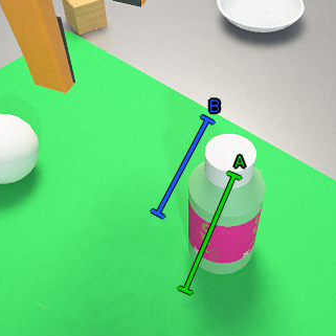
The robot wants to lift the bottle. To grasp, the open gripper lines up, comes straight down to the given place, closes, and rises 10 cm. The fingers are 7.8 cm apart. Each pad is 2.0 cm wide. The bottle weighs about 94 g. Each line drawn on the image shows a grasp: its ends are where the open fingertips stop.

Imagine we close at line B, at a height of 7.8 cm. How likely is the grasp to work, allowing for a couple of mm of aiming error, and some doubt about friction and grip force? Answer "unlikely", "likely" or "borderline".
unlikely
